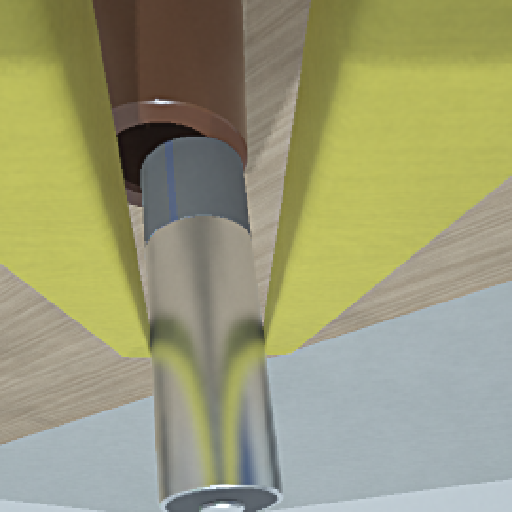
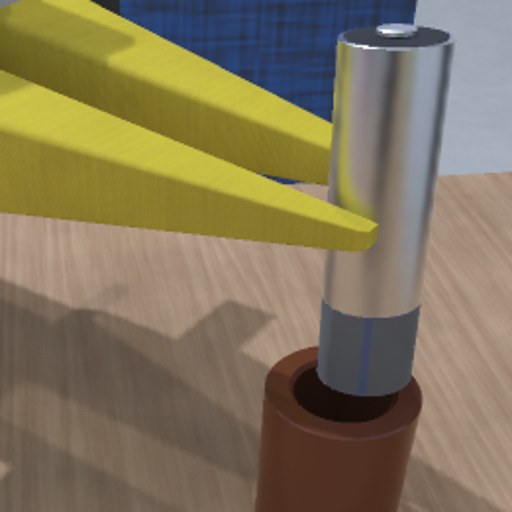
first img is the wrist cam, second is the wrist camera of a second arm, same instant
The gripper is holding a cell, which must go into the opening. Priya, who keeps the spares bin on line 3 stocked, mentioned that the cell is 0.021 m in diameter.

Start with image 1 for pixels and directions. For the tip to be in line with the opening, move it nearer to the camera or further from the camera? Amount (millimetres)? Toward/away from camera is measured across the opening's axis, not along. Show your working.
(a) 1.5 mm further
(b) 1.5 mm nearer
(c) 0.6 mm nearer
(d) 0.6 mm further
Image 1: tip at (191, 171), opening at (161, 162)
Image 2: tip at (363, 373), opening at (343, 388)
Let g be the gap along the axis, d the offset away from image 1's camera, and s the offset to the right in image 1
s ≈ 6.2 mm
In image 1 it looks 1.8 mm out along the axis: 0.81 g + 0.58 d - 0.01 s = 1.8
In image 2 it looks 4.0 mm across the axis (right is positive): 0.91 d + 0.42 s = 4.0
Solving: g = 1.2 mm, d = 1.5 mm
Final answer: b

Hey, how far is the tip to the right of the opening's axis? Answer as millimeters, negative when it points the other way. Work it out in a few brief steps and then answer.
Tip at (191, 171), opening at (161, 162)
Gap along the axis ≈ 1.2 mm
Pushed straight in, it lands at (191, 166)
Its miss has a component of 30.1 px to the right
Scale that way ≈ 4.86 px/mm
Offset = 30.1 / 4.86 = 6.2 mm
Final answer: 6.2

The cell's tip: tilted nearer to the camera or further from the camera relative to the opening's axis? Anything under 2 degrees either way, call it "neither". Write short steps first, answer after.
If it were straight, the cell would be seen about 55° from end-on
It's seen about 50° from end-on
Its tail end leans 55 - 50 = 5° nearer to the camera, so its tip points further from the camera
Final answer: Further
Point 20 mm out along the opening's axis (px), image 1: (161, 249)
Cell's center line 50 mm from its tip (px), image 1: (211, 394)
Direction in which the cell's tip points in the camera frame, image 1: [-0.07, -0.92, 0.38]
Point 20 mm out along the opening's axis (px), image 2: (355, 311)
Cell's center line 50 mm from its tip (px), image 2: (385, 148)
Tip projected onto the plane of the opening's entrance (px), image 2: (362, 378)

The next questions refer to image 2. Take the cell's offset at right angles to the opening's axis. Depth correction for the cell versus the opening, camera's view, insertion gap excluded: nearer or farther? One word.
nearer
